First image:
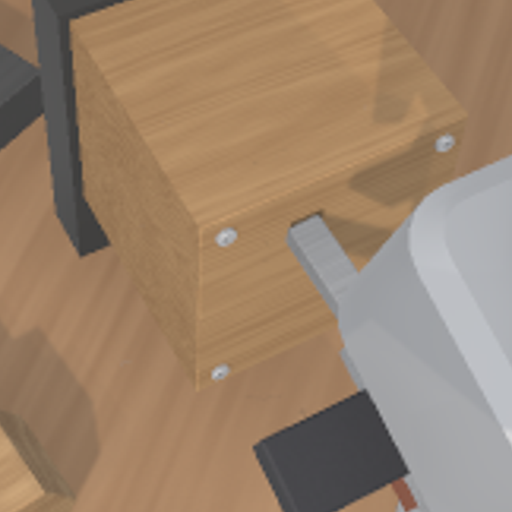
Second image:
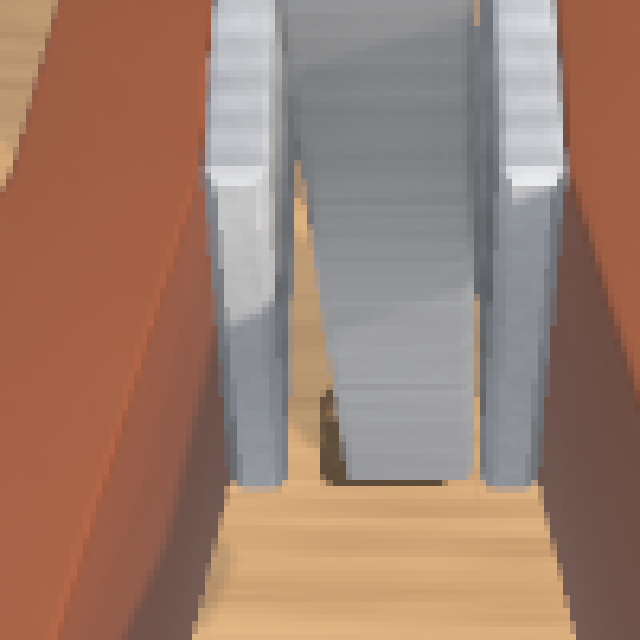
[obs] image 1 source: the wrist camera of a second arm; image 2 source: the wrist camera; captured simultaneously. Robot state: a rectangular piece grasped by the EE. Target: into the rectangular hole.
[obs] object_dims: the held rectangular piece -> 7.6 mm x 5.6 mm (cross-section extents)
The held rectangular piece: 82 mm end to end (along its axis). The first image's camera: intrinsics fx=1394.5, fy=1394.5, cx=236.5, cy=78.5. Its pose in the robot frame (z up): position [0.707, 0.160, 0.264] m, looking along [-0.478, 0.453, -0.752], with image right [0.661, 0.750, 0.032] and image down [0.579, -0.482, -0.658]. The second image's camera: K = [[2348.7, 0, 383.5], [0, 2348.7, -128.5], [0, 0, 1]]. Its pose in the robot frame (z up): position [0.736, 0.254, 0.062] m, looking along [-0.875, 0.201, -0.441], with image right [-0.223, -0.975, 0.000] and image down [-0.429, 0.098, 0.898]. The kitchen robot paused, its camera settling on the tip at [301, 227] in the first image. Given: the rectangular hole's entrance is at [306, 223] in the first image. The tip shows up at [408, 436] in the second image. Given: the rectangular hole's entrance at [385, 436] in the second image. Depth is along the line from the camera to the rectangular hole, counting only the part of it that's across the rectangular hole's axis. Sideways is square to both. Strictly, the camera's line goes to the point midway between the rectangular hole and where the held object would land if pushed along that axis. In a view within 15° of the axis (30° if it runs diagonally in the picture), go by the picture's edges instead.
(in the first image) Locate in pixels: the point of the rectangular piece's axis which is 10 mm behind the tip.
[327, 265]
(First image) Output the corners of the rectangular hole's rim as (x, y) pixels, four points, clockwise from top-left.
[290, 222], [324, 208], [321, 224], [288, 239]
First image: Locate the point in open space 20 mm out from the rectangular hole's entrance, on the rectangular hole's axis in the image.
[357, 298]
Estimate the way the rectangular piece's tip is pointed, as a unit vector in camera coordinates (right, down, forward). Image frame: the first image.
[-0.50, -0.72, 0.49]
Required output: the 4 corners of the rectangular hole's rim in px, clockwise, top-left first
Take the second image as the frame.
[320, 387], [450, 387], [451, 485], [319, 485]
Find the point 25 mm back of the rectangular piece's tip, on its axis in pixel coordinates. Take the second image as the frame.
[398, 283]
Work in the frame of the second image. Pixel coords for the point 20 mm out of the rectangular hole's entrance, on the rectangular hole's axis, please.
[385, 351]
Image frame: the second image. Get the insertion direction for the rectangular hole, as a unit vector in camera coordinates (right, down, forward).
[0.00, 0.44, 0.90]
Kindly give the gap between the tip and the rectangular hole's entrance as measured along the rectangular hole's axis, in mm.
0.5
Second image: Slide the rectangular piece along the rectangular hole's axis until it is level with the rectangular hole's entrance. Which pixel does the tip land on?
[408, 437]
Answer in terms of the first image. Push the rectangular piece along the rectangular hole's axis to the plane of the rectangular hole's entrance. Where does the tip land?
[300, 225]
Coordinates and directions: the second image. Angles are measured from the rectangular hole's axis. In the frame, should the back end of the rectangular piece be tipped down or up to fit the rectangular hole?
down
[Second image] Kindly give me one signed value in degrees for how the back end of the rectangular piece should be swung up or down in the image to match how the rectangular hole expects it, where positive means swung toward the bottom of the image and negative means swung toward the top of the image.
+5.1°
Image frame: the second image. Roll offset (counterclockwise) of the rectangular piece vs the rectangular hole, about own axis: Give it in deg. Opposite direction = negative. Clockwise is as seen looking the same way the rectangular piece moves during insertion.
0.0
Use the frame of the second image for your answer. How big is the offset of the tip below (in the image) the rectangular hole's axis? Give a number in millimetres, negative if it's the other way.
0.1
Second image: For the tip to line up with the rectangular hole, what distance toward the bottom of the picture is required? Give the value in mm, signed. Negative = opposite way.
-0.1
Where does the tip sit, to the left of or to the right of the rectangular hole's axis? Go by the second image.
Right
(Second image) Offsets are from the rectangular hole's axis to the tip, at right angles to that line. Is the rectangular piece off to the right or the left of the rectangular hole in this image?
The right
